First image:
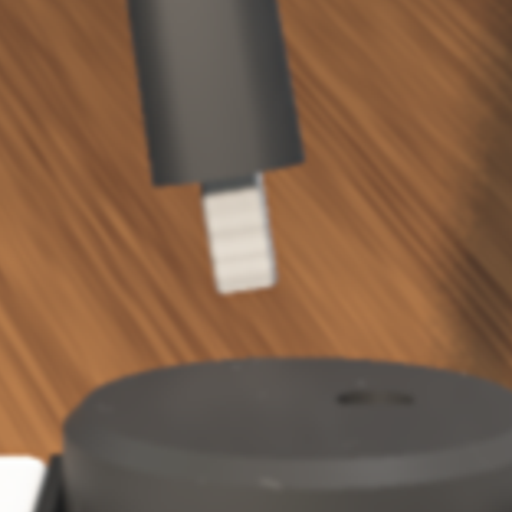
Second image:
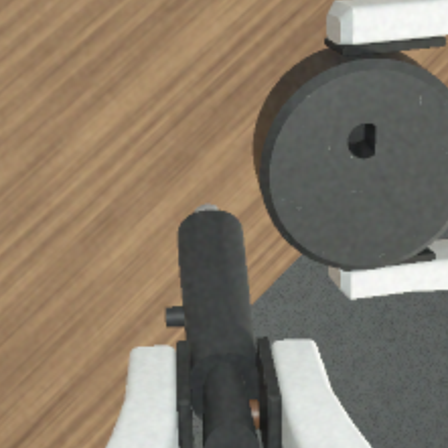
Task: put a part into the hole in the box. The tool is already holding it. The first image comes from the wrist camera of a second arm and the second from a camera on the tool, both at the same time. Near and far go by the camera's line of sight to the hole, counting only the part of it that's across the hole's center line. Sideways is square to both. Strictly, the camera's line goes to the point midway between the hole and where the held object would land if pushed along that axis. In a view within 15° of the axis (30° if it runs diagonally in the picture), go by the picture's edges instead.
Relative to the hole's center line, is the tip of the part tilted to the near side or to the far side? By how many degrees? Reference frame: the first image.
0°
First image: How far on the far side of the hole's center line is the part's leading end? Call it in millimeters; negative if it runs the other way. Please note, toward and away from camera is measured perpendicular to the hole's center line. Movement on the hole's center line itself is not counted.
32
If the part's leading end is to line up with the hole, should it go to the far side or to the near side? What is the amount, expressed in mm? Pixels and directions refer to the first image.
32 mm to the near side
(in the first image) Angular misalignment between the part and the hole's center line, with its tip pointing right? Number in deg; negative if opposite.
9
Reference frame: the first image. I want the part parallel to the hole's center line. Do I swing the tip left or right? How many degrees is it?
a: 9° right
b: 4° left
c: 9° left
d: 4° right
c
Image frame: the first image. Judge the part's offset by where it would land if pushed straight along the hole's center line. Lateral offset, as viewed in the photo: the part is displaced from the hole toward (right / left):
Left
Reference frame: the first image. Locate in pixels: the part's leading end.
x=247, y=286
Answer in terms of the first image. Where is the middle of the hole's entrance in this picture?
x=375, y=399
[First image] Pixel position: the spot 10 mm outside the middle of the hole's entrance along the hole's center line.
x=378, y=292
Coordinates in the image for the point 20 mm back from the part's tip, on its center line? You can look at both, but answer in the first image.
x=218, y=105
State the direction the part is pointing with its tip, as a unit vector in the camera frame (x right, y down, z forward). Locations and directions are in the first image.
[0.15, 0.94, 0.30]
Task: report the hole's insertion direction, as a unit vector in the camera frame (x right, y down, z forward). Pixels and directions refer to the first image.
[0.00, 0.95, 0.30]
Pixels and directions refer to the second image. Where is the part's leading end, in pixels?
x=207, y=218
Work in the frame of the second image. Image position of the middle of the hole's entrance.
x=365, y=141
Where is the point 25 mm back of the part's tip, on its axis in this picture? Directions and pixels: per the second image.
x=214, y=283
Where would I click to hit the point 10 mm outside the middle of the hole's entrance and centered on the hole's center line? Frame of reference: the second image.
x=374, y=154
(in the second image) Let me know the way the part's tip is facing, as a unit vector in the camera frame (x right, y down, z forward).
[-0.04, -0.59, 0.81]
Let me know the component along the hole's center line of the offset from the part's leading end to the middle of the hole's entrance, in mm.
5
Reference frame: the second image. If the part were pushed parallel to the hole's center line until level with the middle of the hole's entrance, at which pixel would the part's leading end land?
x=206, y=210
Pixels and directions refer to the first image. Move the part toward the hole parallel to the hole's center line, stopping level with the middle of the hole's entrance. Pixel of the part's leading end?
x=247, y=332
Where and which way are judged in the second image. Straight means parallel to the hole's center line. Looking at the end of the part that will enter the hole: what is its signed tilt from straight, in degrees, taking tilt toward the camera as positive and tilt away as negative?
9°
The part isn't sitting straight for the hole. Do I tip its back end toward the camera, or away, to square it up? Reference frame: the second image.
Toward
